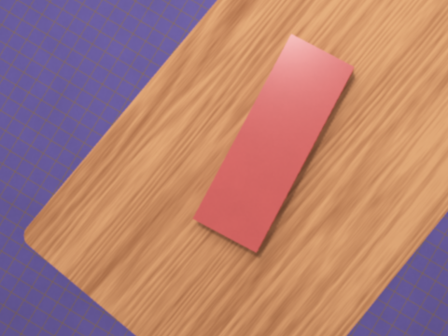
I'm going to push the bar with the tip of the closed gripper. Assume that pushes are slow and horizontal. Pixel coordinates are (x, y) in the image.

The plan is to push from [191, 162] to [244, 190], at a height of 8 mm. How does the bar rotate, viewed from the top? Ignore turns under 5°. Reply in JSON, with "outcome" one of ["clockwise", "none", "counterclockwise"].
{"outcome": "counterclockwise"}
